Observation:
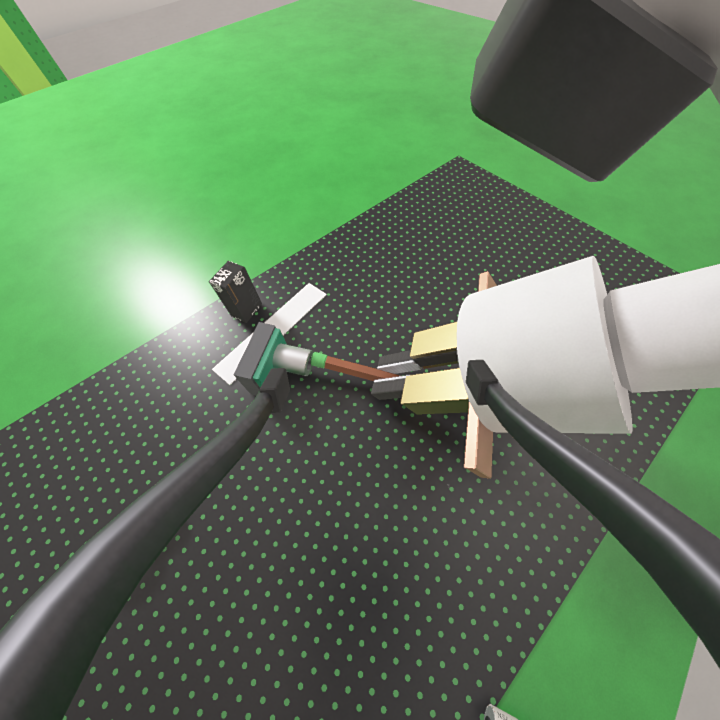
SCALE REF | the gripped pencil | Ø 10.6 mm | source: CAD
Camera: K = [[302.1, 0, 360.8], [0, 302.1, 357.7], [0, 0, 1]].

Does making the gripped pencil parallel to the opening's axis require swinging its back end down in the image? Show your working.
Leading end at (312, 358)
50 mm back along its center line: (374, 374)
If it were straight, that would be at (375, 372)
The difference has a component of 2.9 px down in the image
At about 1.31 px/mm, that's 2.9 / 1.31 = 2.2 mm
Its back end leans asin(2.2 / 50) = 3° that way, so its leading end points up in the image
Answer: No

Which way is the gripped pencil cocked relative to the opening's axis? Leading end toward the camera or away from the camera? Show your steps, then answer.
If it were straight, the gripped pencil would be seen about 74° from end-on
It's seen about 79° from end-on
Its back end leans 79 - 74 = 5° away from the camera, so its leading end points toward the camera
Answer: Toward
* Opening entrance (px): (309, 363)
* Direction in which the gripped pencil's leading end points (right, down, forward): [-0.97, -0.26, 0.03]
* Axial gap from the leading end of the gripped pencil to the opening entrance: 0.6 mm
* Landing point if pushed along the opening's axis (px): (311, 358)
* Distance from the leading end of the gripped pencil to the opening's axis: 4.5 mm
